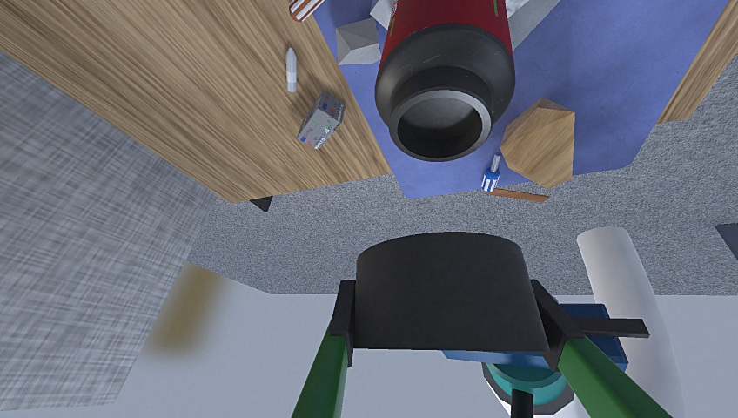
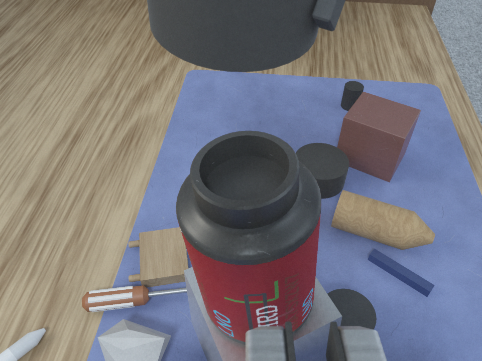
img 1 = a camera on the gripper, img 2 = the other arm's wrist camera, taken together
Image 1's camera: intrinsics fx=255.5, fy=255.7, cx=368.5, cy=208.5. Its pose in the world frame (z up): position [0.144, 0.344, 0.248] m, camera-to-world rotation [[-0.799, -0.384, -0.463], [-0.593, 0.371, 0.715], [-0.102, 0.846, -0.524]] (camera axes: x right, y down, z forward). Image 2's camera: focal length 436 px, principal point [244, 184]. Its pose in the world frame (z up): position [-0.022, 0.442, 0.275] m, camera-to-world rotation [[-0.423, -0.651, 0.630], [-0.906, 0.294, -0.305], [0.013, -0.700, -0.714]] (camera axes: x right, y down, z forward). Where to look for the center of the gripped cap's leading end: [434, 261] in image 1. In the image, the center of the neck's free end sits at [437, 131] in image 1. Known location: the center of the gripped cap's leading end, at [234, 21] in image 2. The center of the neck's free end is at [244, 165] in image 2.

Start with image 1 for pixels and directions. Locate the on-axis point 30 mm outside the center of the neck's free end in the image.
[434, 194]

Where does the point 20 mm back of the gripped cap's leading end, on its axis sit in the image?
[442, 335]

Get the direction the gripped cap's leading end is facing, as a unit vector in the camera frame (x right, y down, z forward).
[0.01, -0.88, 0.47]

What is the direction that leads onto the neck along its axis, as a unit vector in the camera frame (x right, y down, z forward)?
[0.16, -0.88, 0.45]

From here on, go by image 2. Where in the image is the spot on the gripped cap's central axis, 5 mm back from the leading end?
[235, 4]

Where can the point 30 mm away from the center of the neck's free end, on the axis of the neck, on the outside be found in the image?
[236, 100]

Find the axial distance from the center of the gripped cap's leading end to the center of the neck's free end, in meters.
0.056 m

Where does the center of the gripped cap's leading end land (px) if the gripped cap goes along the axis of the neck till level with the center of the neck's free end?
[248, 160]

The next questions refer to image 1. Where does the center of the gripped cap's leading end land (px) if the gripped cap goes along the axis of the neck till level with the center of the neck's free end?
[440, 126]

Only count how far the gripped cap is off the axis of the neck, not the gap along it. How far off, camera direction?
3 mm too close to the camera.

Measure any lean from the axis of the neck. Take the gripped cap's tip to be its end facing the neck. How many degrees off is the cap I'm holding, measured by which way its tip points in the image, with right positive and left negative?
-9°

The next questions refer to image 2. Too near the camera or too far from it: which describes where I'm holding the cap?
Too far from it.
